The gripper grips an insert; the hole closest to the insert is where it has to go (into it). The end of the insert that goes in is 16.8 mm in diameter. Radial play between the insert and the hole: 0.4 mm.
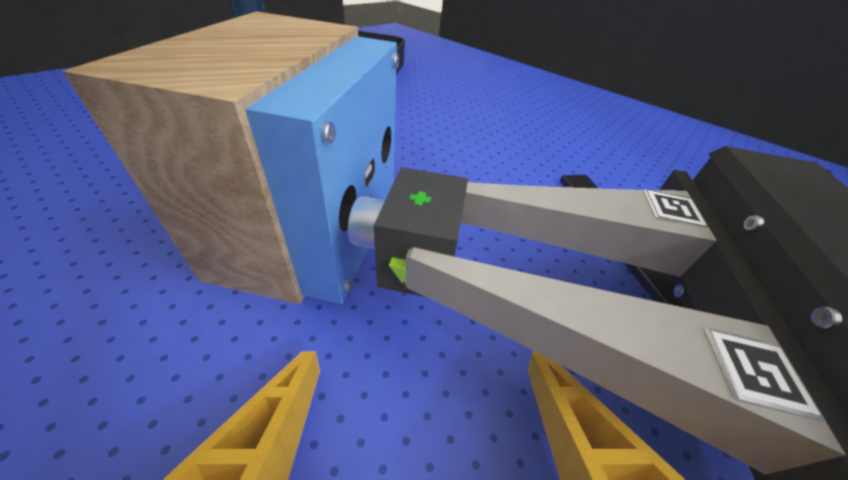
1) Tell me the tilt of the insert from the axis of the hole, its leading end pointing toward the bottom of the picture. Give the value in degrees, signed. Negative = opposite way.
1.1
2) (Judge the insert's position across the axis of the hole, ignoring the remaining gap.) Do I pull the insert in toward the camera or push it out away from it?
Push it out away from the camera, 7.7 mm.
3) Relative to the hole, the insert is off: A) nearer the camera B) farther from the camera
A
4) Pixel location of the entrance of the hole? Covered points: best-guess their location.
[348, 208]
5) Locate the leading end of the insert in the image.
[356, 220]
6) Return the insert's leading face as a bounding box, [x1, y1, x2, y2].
[348, 197, 364, 242]
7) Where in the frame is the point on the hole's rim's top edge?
[352, 185]
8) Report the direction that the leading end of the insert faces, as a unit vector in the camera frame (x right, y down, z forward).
[-0.98, -0.18, 0.09]
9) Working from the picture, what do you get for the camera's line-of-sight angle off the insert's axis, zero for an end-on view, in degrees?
72.7°
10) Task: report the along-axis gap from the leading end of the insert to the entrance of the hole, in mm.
6.3 mm
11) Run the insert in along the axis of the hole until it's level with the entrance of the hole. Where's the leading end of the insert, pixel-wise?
[339, 216]
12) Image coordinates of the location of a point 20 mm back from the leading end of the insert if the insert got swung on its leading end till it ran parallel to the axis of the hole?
[413, 231]
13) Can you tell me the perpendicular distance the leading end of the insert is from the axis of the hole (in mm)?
8.4 mm
